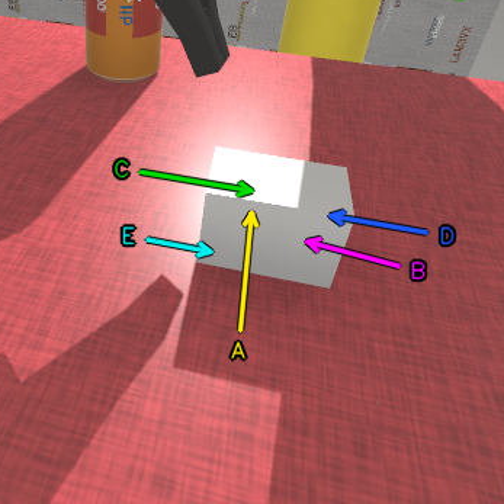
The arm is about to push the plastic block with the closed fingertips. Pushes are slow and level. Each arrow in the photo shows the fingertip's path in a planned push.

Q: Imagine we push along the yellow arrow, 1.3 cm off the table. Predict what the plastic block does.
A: It slides, and turns clockwise by about 60° (seen from above).
